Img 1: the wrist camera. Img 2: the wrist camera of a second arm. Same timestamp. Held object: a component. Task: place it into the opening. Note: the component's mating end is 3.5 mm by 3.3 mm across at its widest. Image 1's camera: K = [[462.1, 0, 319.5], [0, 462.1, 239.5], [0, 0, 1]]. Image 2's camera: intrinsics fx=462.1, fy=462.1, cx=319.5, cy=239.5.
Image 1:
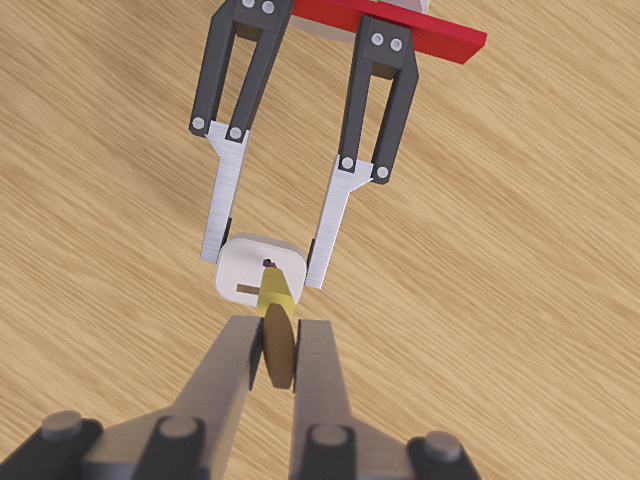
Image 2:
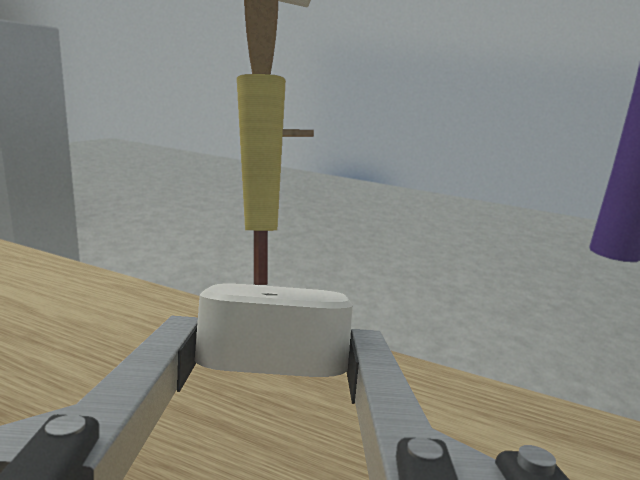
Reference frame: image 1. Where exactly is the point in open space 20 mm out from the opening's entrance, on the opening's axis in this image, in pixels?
(263, 276)
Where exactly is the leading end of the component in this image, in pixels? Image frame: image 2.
(261, 284)
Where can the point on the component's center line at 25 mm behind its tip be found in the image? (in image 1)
(273, 284)
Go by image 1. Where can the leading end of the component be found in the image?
(272, 266)
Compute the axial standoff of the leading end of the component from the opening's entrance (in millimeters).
2
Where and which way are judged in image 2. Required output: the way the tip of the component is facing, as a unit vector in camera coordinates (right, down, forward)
[0.00, 1.00, 0.01]
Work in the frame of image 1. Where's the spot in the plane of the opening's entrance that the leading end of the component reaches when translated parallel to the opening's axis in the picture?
(272, 264)
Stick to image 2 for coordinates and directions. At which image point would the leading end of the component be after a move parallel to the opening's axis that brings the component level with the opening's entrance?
(260, 293)
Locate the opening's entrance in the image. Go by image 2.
(270, 294)
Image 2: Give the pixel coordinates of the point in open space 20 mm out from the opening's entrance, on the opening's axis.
(277, 207)
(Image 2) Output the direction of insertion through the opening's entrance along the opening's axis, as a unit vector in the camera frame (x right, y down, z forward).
[-0.08, 1.00, 0.00]
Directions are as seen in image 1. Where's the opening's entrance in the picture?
(267, 263)
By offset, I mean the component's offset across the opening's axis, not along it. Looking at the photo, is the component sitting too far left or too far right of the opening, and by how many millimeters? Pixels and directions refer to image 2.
Too far left, 2 mm
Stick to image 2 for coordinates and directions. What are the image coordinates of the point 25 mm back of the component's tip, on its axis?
(261, 175)
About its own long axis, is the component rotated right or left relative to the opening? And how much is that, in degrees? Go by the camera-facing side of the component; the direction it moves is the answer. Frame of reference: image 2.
Unclear from this view: probably between 3° left and 25° right. I'd look again from closer, or from another side.
